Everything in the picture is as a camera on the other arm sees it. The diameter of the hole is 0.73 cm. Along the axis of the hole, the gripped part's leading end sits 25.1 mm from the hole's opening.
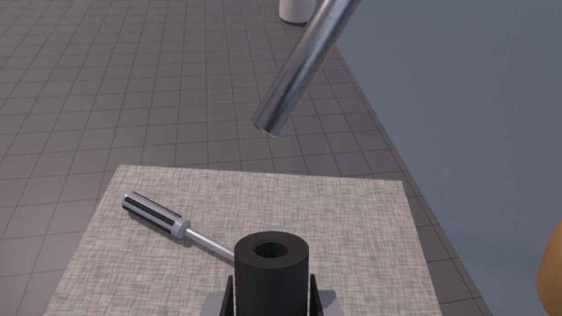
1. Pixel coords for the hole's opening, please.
(271, 247)
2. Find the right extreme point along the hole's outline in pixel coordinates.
(288, 247)
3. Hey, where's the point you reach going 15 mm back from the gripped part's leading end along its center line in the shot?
(301, 66)
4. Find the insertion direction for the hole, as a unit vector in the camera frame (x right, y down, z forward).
[0.00, 0.97, 0.23]
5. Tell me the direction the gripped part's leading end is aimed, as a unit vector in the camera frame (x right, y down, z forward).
[-0.52, 0.83, 0.20]
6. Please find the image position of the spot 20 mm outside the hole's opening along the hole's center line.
(271, 157)
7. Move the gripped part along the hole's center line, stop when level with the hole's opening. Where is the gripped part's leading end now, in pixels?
(264, 240)
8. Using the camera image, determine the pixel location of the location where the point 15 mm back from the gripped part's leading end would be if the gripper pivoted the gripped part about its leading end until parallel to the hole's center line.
(263, 55)
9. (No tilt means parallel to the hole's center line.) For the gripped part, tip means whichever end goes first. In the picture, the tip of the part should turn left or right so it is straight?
right
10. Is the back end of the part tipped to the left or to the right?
right
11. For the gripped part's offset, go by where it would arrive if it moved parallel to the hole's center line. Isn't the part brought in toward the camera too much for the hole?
No
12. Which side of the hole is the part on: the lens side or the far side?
the far side
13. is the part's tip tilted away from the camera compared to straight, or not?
yes
